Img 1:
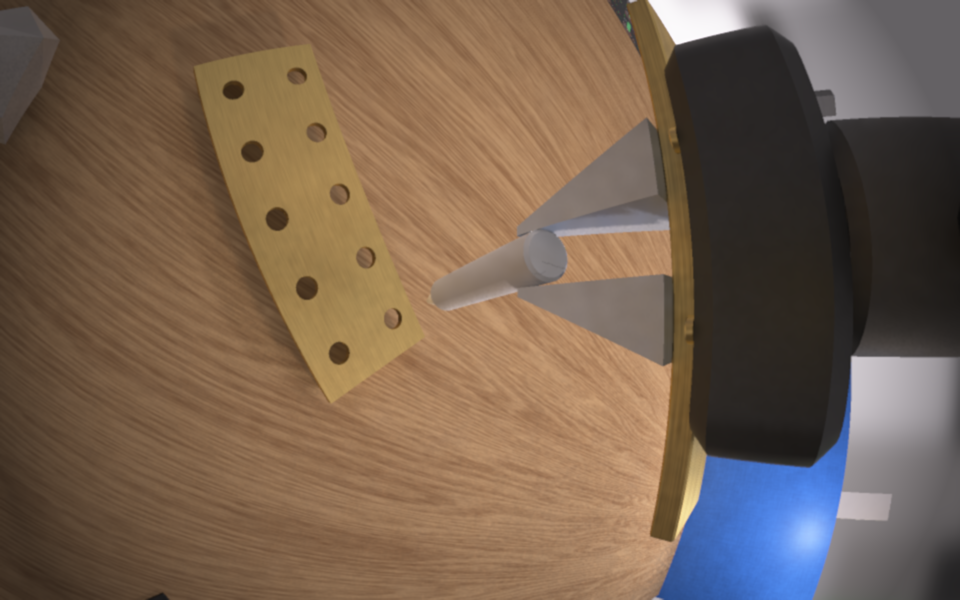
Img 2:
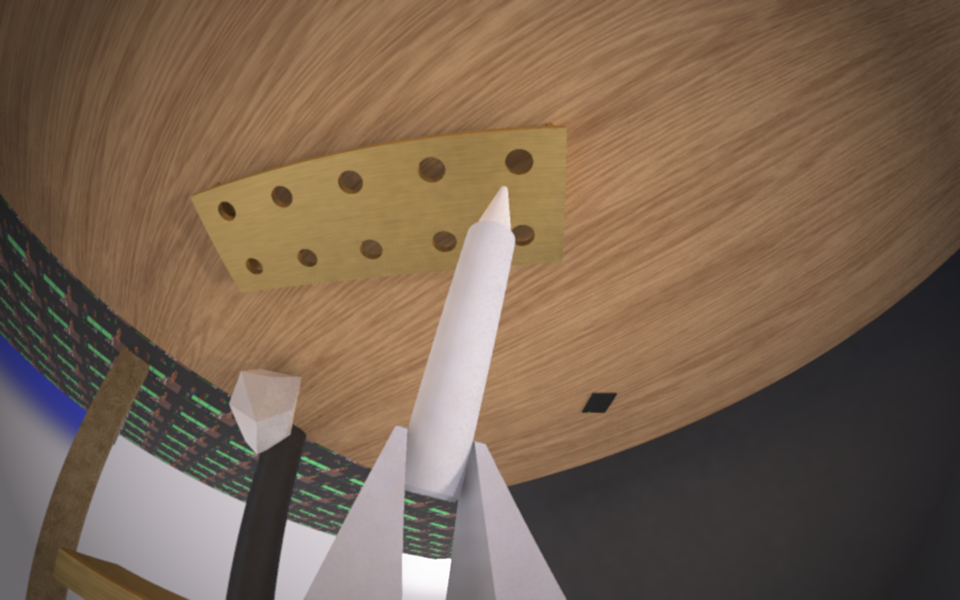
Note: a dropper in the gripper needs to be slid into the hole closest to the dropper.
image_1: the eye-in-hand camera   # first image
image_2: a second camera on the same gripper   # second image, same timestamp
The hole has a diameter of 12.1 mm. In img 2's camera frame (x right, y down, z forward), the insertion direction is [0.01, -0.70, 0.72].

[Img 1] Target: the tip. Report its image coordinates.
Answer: (428, 300)

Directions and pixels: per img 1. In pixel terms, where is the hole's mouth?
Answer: (393, 318)

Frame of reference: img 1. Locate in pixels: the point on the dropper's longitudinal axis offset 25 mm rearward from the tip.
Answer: (447, 293)

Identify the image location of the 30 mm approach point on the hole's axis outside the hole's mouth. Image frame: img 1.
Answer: (423, 319)

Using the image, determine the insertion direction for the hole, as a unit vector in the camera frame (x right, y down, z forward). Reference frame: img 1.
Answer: [-0.69, 0.00, 0.72]

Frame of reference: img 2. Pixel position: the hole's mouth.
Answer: (519, 162)

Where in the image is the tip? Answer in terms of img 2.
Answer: (504, 188)

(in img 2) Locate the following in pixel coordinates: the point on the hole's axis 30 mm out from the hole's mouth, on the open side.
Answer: (527, 191)

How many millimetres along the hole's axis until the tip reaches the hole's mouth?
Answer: 34.7 mm

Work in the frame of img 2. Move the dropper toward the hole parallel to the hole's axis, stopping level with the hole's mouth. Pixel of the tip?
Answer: (499, 155)

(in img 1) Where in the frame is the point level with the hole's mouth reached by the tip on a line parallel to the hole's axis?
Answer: (392, 302)

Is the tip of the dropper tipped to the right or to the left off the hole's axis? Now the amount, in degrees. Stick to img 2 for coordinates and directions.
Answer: 15 deg right

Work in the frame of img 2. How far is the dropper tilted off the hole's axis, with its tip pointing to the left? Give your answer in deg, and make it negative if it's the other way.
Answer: -15

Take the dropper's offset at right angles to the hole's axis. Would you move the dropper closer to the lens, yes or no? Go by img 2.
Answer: No

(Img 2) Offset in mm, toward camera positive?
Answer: 4.8 mm

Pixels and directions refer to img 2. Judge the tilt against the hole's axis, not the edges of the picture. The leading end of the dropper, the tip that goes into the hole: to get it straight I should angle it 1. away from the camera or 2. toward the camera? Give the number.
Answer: 1

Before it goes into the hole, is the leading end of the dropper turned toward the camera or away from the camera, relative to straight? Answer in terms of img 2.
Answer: toward

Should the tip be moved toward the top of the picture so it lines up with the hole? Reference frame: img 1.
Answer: no
